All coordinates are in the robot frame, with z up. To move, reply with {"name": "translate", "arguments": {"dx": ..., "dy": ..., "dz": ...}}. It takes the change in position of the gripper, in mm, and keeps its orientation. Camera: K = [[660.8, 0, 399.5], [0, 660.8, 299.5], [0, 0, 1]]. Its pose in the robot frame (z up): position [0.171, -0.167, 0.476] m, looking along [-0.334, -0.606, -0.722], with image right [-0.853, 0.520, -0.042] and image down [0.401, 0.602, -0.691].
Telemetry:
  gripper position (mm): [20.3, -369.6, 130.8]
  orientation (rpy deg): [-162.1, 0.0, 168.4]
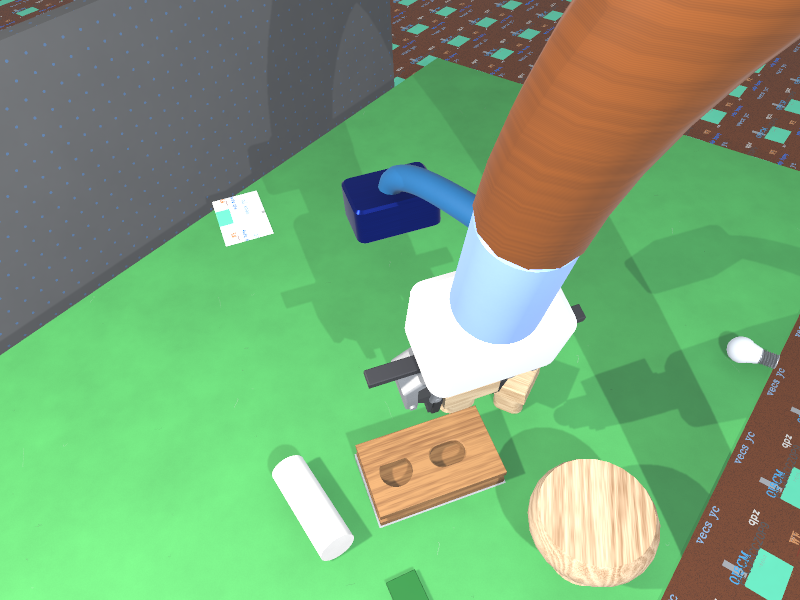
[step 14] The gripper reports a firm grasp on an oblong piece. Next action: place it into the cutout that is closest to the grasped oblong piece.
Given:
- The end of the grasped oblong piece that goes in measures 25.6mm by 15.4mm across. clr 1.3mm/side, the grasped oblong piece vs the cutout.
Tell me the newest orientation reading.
[-162.1, 0.0, 168.4]

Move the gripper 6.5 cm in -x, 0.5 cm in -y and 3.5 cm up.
{"name": "translate", "arguments": {"dx": -65.0, "dy": -5.0, "dz": 35.0}}

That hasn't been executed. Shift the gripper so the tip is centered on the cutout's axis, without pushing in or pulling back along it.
{"name": "translate", "arguments": {"dx": 0.0, "dy": 0.0, "dz": 0.0}}
